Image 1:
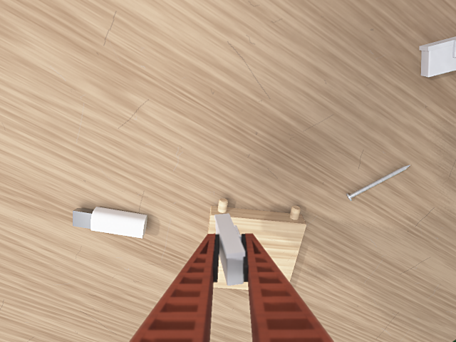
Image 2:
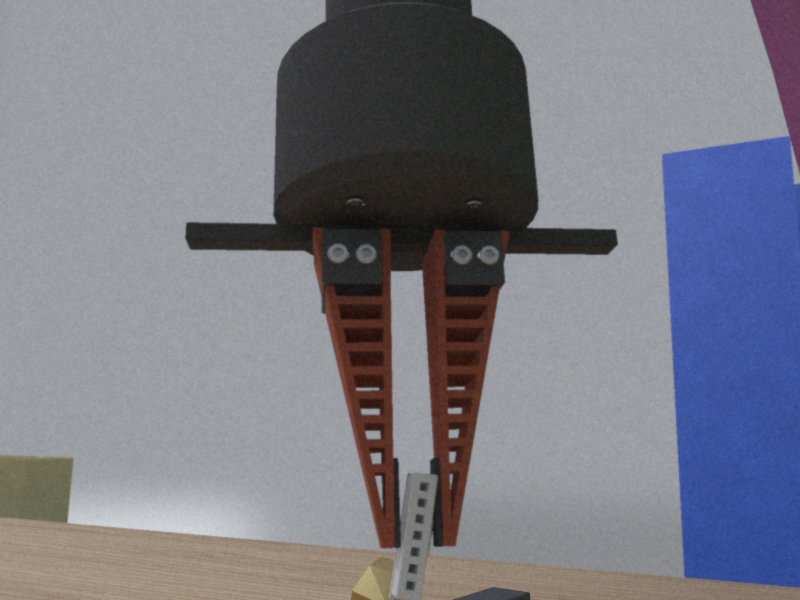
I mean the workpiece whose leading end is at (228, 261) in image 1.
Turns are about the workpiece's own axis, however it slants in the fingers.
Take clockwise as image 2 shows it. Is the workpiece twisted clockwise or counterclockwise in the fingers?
clockwise

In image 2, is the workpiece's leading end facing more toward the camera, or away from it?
toward

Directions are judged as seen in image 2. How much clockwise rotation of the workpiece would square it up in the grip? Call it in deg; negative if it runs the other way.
-10
